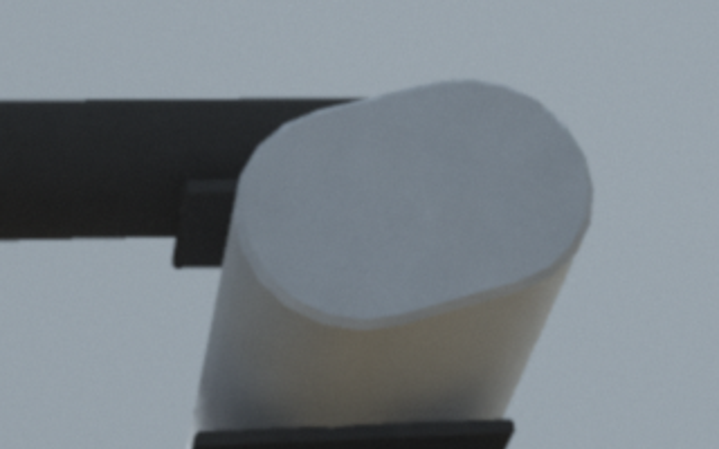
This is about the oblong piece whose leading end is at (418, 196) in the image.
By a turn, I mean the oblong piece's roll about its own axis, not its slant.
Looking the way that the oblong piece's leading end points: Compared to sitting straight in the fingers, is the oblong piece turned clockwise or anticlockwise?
clockwise
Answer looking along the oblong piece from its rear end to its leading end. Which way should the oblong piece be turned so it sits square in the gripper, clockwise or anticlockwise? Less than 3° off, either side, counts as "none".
anticlockwise
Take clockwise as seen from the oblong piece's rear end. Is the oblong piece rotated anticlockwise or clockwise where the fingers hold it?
clockwise
